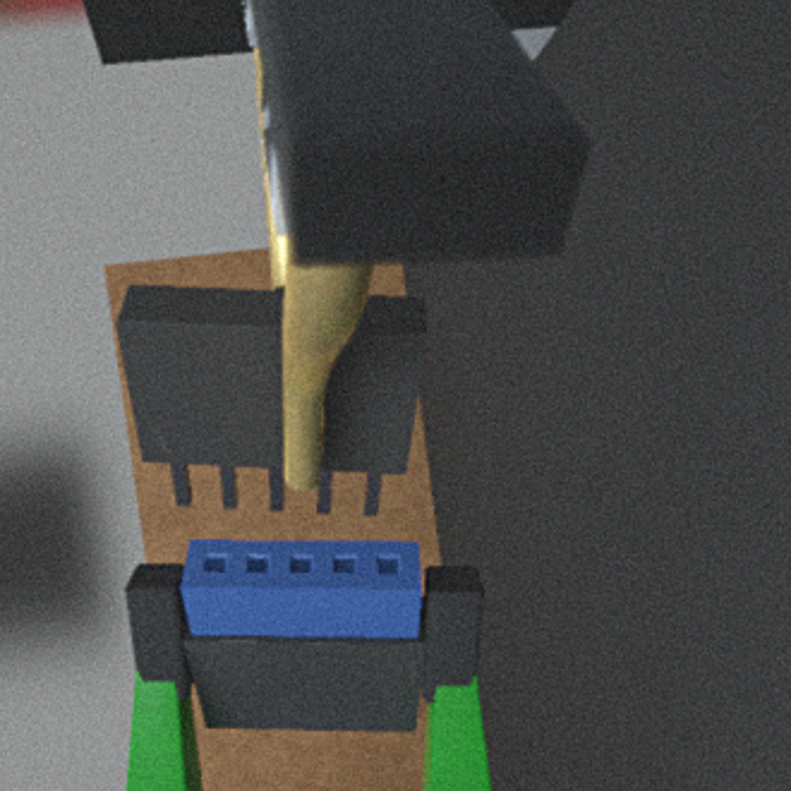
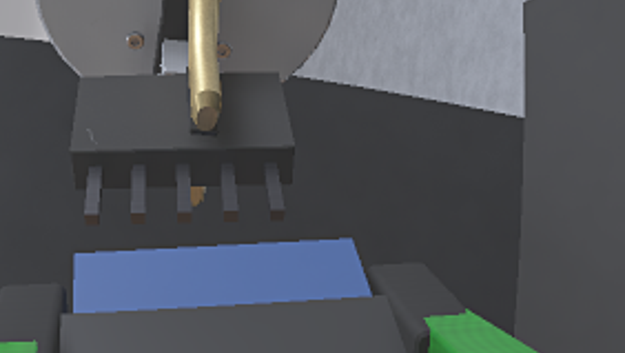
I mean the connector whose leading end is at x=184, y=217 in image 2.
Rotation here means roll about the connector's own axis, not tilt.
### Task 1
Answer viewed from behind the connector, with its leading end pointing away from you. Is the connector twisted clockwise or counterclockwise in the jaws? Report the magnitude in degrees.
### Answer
9 degrees clockwise
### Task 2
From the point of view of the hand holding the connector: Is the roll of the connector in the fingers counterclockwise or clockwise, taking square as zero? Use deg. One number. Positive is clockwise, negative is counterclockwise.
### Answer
9
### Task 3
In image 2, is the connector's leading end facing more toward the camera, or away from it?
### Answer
toward
